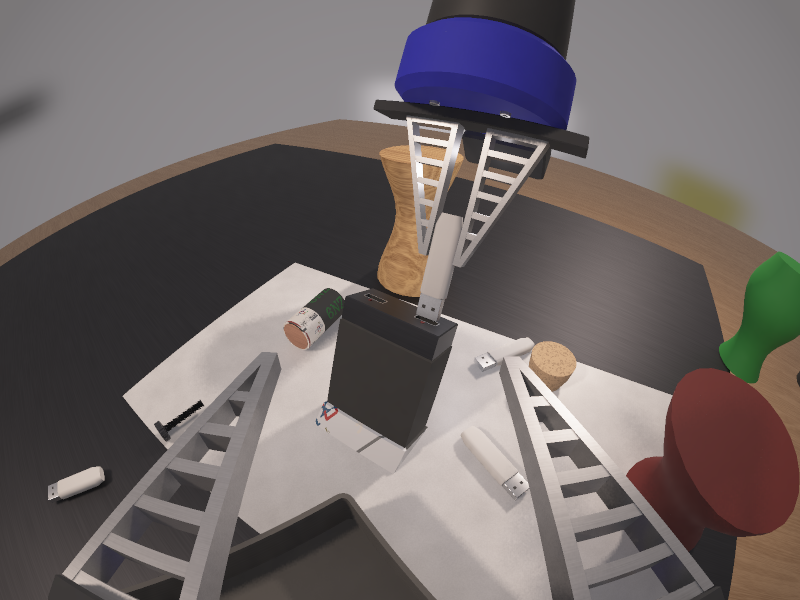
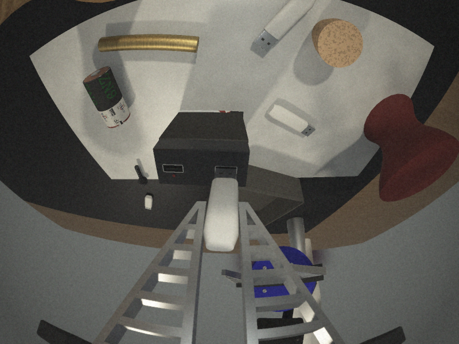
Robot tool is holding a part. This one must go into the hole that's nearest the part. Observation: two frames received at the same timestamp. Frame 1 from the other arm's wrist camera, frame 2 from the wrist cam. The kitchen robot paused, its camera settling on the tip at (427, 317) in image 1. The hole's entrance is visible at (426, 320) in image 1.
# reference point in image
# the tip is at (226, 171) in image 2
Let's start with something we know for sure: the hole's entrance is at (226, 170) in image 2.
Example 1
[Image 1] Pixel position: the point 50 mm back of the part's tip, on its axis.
(450, 221)
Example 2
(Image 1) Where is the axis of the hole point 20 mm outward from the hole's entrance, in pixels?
(436, 284)
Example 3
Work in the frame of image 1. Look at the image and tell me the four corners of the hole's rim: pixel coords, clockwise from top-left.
(414, 317), (418, 314), (439, 323), (435, 326)
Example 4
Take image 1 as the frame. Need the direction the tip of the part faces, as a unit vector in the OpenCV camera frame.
[-0.21, 0.94, 0.27]
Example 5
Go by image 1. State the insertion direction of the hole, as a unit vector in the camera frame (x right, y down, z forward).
[-0.22, 0.92, 0.33]
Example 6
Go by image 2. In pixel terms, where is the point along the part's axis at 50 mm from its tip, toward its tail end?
(220, 239)
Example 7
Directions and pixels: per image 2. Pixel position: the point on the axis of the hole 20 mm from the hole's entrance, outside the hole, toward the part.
(225, 192)
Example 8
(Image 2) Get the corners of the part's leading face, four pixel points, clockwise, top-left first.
(215, 168), (236, 168), (235, 175), (215, 174)
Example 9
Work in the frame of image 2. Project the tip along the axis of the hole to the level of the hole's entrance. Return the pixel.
(226, 170)
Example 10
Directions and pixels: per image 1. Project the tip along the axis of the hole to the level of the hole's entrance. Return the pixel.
(426, 320)
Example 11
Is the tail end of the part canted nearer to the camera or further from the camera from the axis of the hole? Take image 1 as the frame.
further
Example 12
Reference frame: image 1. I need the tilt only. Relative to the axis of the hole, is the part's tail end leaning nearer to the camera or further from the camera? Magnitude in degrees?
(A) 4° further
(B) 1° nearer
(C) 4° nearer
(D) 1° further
A
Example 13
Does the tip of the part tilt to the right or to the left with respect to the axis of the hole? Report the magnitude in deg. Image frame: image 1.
right, 1°
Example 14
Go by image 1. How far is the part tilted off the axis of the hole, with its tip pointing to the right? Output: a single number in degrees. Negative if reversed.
1
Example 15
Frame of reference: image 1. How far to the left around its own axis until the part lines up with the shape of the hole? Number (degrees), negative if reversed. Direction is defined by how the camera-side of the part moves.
1
